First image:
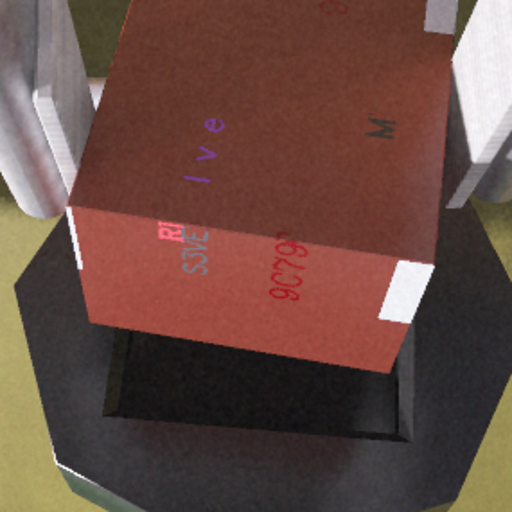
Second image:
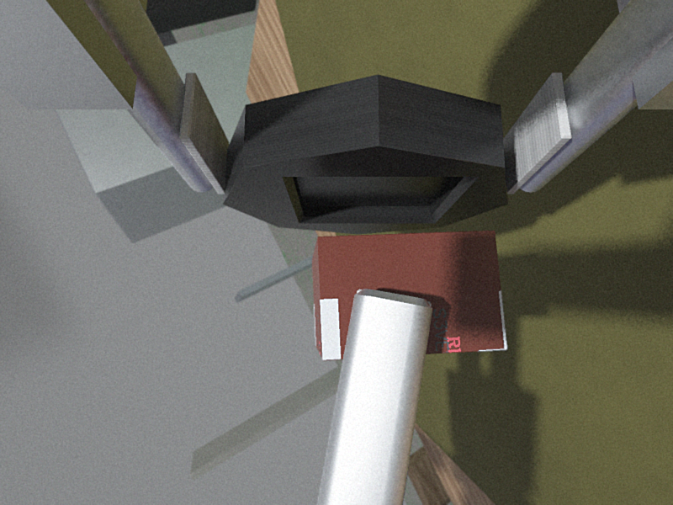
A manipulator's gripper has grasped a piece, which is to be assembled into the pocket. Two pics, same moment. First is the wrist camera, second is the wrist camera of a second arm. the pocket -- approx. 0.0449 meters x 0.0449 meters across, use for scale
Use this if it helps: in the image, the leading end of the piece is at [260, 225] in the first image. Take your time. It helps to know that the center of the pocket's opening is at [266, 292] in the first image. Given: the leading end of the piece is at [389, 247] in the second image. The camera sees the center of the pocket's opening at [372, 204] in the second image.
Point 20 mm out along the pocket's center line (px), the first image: [270, 228]
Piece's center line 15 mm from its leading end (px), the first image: [267, 164]
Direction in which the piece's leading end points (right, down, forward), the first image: [0.01, 0.47, 0.88]
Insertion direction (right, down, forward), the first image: [0.05, 0.42, 0.90]
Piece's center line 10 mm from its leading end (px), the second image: [391, 280]
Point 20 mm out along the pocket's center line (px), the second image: [373, 269]
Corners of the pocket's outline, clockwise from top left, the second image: [290, 179], [468, 179], [430, 222], [304, 222]
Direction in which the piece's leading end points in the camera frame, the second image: [-0.05, -0.99, 0.14]
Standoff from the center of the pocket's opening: 13 mm
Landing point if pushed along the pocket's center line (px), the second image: [388, 202]
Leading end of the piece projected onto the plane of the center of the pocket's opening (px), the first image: [258, 268]
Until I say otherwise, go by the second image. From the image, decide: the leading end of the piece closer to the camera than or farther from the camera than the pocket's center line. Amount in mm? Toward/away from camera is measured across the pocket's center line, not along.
1 mm closer
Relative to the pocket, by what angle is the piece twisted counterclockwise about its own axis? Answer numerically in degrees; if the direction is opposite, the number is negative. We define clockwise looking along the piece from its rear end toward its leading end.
-5
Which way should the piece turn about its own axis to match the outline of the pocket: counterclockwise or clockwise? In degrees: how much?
5° counterclockwise
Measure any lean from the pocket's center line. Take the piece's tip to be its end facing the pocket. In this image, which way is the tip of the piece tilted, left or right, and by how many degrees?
Left, 3 degrees
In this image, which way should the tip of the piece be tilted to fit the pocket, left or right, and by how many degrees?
Right, 3 degrees
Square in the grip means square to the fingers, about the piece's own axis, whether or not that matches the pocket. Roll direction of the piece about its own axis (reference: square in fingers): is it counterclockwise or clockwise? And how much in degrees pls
12° clockwise
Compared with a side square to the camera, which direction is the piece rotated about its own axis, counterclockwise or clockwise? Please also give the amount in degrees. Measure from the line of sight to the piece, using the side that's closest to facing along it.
12° clockwise
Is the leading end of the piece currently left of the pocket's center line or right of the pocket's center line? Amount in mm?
5 mm right
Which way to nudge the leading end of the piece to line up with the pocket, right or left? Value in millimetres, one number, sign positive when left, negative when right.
5
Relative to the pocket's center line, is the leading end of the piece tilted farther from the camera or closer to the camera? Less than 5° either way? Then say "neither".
neither
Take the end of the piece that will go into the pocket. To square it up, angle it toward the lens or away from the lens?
Away from the lens
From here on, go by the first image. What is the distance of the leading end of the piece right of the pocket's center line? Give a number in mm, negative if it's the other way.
-2
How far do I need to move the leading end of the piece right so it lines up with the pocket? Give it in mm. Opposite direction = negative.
2
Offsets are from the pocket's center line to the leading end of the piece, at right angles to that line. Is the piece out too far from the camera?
Yes
